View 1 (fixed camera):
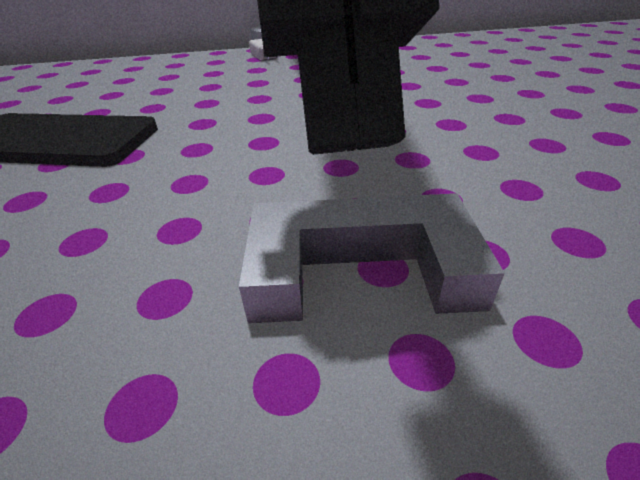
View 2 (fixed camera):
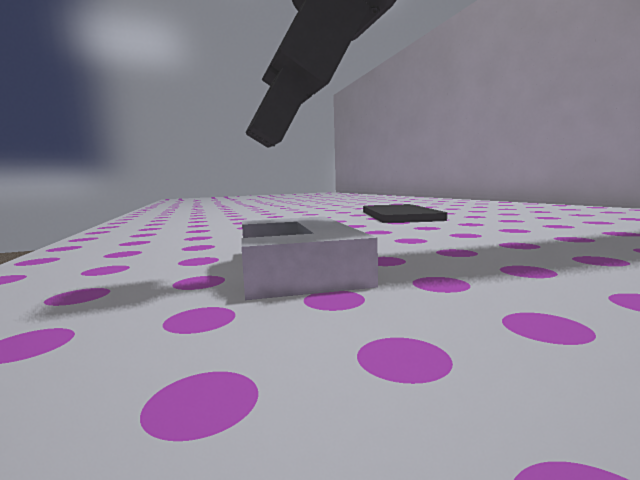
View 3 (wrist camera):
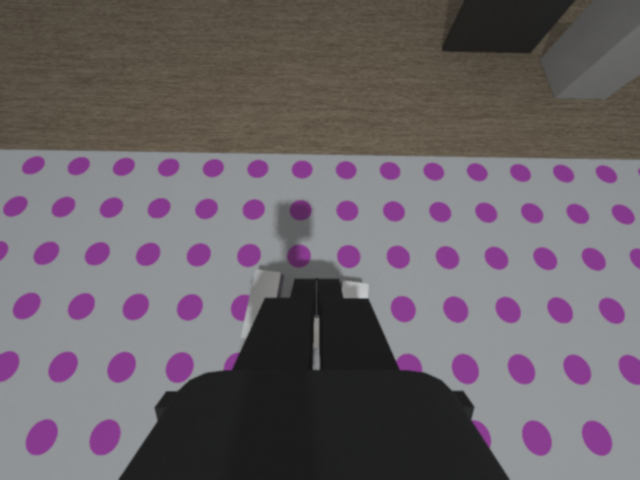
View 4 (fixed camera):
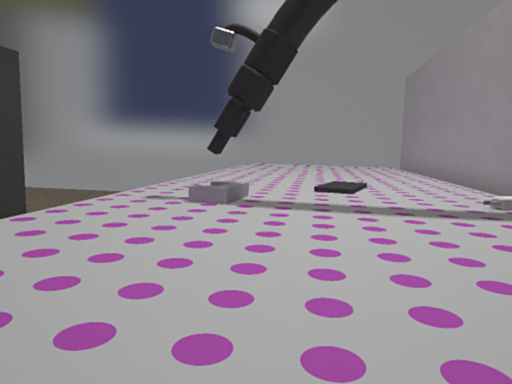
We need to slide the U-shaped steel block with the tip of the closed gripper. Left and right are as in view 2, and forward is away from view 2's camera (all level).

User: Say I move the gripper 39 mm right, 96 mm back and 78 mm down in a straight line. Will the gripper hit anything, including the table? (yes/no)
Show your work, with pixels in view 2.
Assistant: Path of the gripper's tip: [261, 138] to [350, 359]
Height above the table: 71 mm to -7 mm
After 75 mm, a finger hits the U-shaped steel block at [315, 242].
Answer: yes
